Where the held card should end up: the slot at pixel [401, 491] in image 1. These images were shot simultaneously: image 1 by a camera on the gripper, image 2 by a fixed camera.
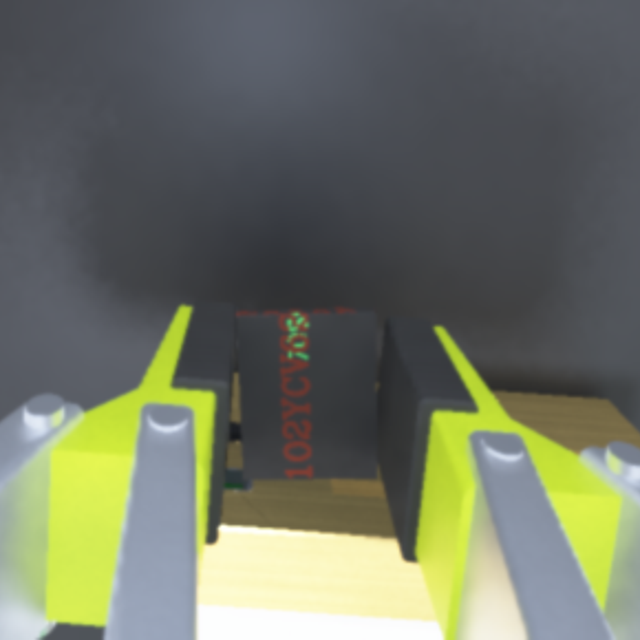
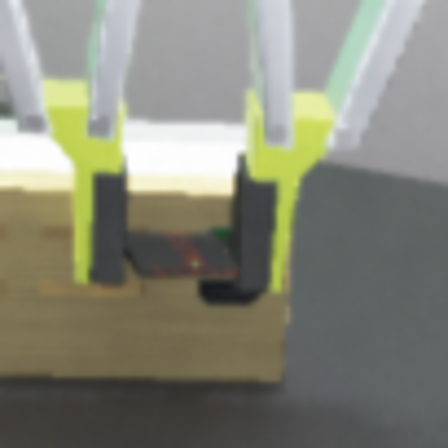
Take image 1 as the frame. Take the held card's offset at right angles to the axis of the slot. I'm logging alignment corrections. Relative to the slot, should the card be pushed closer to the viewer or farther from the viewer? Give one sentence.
It should be pushed farther from the viewer.
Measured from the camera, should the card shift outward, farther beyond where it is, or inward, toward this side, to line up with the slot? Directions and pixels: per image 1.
Outward
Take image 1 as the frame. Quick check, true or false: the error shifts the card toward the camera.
True
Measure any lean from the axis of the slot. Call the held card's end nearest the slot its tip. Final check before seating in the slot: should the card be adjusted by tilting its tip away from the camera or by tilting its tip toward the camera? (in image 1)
It should be adjusted by tilting its tip 4° toward the camera.
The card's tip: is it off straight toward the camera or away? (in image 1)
Away, by 4°.
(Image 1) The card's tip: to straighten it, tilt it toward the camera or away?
Toward, by 4°.
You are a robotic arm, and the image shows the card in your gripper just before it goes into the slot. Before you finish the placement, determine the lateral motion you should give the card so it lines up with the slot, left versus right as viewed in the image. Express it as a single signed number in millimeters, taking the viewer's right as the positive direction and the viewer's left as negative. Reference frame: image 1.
+17 mm
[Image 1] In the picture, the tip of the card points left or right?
right
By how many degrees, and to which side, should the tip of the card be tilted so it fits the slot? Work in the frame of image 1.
6° to the left
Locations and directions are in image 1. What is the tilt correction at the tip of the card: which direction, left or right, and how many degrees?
Left, 6°
